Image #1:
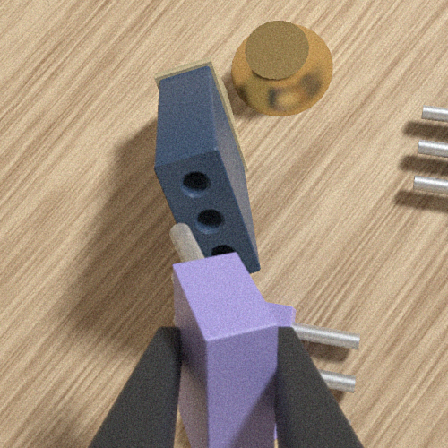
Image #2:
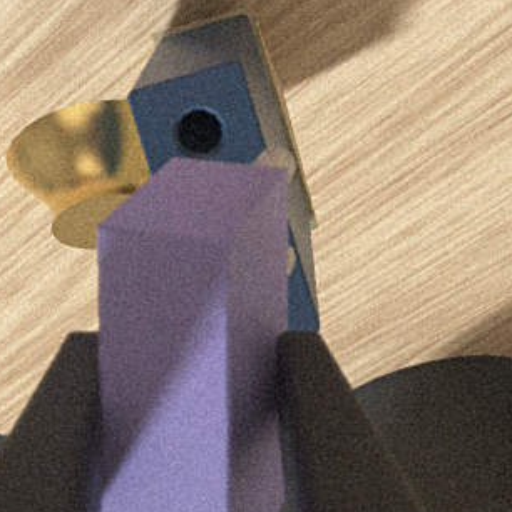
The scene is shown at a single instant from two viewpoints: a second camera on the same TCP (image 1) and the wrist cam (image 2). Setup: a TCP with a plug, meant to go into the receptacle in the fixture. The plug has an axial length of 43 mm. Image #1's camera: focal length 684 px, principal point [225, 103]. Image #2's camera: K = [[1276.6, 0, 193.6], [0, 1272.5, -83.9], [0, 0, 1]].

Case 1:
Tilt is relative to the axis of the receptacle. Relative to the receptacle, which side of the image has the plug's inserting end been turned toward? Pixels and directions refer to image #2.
Right

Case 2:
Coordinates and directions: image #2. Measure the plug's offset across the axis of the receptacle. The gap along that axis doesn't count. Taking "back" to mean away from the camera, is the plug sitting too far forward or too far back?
too far forward

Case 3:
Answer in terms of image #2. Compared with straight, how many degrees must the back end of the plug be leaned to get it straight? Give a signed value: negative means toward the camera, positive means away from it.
-5°

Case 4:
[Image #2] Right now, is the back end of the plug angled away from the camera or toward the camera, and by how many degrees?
Away from the camera, 5 degrees

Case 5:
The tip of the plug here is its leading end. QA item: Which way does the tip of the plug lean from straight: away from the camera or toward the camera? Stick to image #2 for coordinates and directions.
The tip leans 5° toward the camera.

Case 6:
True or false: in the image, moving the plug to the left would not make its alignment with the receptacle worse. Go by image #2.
True

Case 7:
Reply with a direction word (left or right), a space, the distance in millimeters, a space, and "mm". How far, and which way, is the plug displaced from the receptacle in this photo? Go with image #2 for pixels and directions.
right 7.4 mm

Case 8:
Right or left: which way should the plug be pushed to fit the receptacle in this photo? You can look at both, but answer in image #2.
It should be pushed to the left.

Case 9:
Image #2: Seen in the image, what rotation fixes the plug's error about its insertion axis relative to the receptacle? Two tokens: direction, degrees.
anticlockwise 17

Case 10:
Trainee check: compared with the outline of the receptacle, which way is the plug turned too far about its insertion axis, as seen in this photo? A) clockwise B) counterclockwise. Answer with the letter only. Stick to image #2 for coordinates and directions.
A

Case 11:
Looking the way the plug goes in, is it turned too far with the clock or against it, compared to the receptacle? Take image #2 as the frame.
With it
